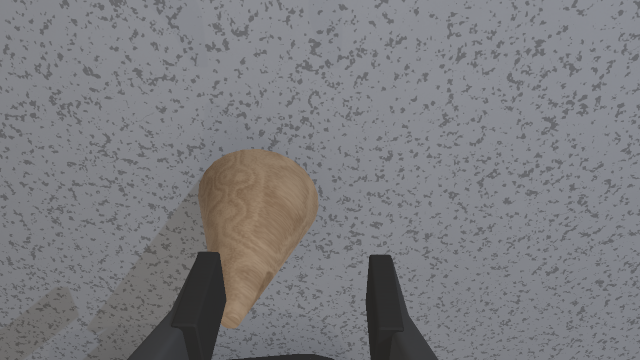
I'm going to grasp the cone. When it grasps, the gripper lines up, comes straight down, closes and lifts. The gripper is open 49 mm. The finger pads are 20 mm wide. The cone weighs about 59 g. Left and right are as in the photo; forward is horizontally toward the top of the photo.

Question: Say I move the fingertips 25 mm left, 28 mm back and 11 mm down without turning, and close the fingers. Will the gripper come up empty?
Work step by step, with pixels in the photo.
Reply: Open fingertips: (173, 309) and (297, 312)
Their height above the table: 74 mm
Way in: clear.
The fingers overlap it by 7 mm from their tips.
Width at the pads: 11 mm
Once gripped, the pads press on it about 20° from head-on.
Weight: about 59 g
Center of mass: (252, 228), 0 mm horizontally from the middle of where it's gripped
The pads can hold that.
Answer: No
